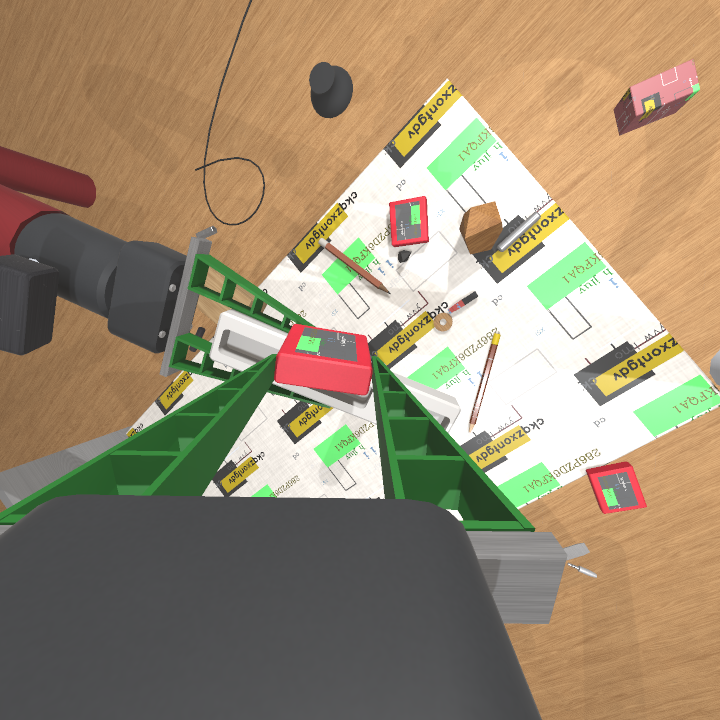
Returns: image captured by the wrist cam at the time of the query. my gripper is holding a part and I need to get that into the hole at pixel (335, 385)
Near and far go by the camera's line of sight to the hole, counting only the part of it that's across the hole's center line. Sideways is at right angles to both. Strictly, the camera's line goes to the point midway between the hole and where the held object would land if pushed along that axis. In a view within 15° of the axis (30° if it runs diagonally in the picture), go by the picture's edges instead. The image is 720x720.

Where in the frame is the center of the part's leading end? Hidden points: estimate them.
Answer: (328, 341)
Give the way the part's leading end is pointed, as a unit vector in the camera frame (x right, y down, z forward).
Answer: [-0.04, -0.38, 0.92]
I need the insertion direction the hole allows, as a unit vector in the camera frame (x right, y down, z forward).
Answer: [0.06, -0.31, 0.95]
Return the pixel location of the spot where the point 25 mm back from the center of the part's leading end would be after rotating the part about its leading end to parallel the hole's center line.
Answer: (322, 351)
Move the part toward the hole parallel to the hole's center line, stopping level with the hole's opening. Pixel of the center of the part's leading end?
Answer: (329, 339)
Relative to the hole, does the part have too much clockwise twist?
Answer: No.
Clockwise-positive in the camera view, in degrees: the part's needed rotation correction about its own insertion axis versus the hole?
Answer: 12°
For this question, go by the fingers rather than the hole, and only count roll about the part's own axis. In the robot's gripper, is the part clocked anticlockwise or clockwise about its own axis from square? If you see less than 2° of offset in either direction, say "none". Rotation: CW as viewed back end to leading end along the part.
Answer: Clockwise
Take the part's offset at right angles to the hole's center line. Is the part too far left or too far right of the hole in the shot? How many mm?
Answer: Left, 16 mm
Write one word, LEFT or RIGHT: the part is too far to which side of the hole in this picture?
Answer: LEFT
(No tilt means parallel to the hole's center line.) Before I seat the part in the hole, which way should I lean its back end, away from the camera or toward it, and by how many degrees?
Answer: Toward the camera, by 2 degrees.
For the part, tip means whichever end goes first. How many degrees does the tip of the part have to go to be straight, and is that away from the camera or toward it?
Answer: 2°, away from the camera
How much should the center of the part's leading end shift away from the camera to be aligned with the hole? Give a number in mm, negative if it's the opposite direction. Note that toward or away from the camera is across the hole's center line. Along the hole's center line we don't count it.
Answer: +28
